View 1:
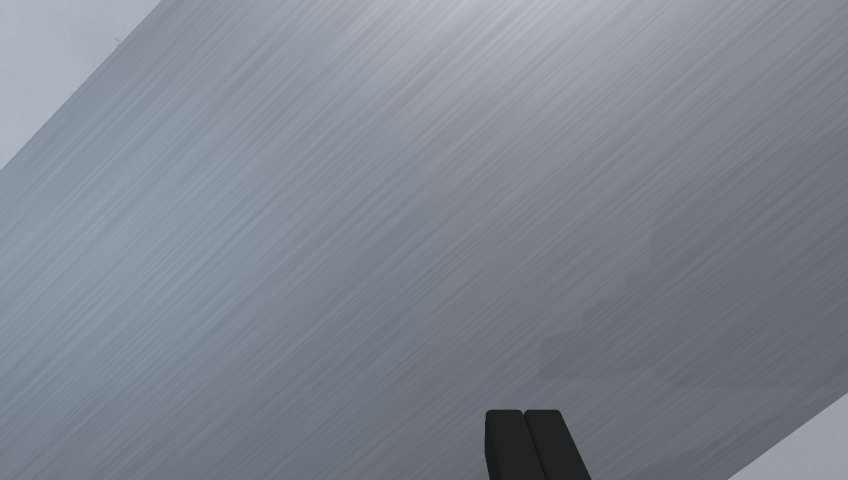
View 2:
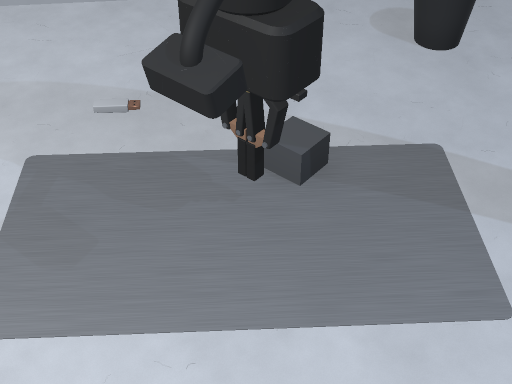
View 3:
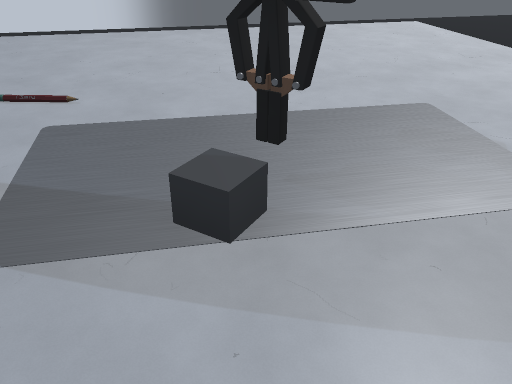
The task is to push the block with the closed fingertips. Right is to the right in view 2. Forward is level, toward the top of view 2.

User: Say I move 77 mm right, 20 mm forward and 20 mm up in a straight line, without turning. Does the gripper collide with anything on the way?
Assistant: No
